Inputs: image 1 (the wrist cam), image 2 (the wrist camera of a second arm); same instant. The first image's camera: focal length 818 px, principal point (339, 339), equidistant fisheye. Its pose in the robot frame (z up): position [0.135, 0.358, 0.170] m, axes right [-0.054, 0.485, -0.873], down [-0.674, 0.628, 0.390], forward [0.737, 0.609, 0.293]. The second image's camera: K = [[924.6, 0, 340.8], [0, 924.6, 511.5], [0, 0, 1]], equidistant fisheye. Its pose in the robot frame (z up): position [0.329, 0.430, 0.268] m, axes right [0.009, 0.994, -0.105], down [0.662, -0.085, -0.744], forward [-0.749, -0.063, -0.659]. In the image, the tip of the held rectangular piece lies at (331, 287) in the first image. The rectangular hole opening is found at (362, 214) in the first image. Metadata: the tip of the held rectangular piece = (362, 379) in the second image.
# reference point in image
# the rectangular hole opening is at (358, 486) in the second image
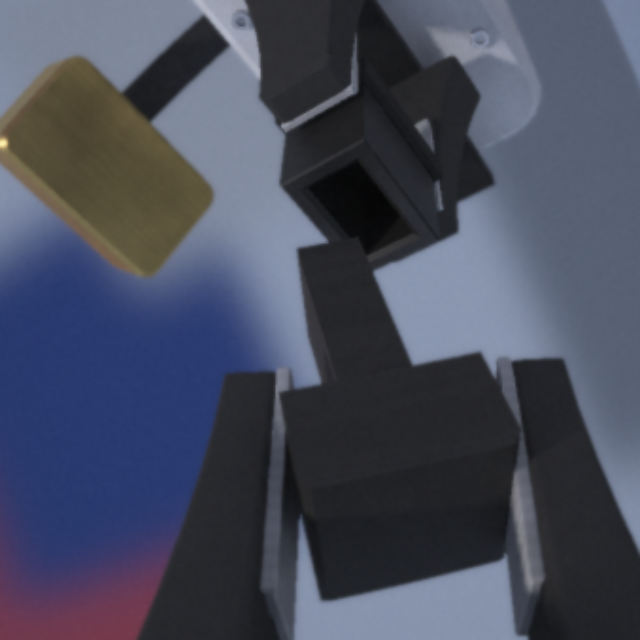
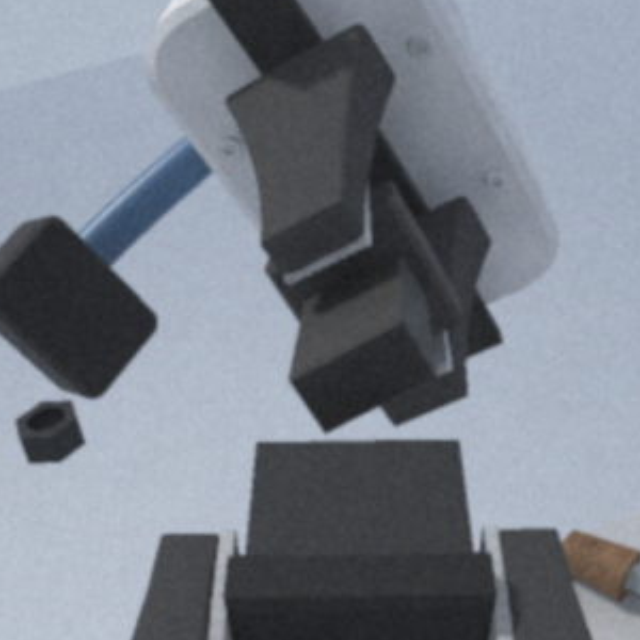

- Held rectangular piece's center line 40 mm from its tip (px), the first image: (400, 485)
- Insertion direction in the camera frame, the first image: [0.01, -0.72, 0.70]
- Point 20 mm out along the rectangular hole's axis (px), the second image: (356, 383)
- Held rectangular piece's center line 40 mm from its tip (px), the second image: (365, 281)
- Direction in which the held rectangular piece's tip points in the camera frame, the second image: [-0.03, 0.54, -0.84]
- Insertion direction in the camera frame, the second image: [0.00, 0.73, -0.69]
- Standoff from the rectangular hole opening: 13 mm
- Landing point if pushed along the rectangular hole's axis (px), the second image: (364, 449)
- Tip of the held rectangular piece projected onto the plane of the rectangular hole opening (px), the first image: (333, 233)

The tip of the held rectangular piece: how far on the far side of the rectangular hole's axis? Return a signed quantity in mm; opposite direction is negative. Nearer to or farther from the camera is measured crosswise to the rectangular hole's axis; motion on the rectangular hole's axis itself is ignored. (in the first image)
4

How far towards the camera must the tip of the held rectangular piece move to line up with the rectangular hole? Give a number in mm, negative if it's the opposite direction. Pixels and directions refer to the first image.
4

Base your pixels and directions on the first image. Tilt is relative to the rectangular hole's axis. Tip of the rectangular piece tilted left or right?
Left

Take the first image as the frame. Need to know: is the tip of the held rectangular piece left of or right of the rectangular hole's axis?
Left

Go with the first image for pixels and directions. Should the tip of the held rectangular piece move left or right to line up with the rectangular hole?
Right

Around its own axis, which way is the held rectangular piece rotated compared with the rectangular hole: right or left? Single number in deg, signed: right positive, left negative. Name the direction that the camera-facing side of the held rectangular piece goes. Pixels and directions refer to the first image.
30

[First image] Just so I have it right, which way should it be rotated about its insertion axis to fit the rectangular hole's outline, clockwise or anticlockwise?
Anticlockwise

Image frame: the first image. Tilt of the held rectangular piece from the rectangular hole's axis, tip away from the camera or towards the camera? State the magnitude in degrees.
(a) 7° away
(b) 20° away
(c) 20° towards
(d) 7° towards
a

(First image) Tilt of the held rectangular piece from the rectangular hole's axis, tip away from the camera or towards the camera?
Away

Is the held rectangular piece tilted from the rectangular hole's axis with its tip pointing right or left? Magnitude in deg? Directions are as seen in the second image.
Left, 1°
